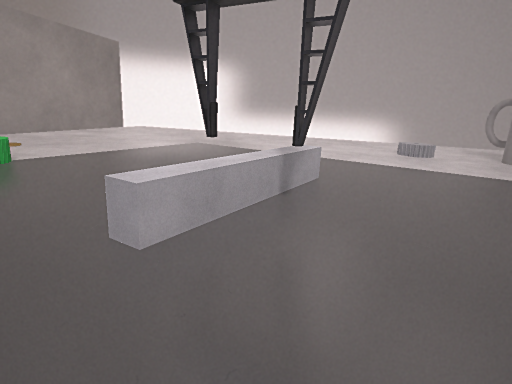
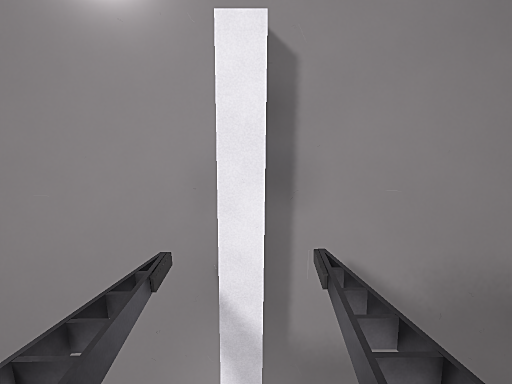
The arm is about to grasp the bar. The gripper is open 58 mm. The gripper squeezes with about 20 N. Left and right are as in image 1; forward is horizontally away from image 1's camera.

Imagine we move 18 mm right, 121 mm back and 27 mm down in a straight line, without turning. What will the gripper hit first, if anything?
The bar
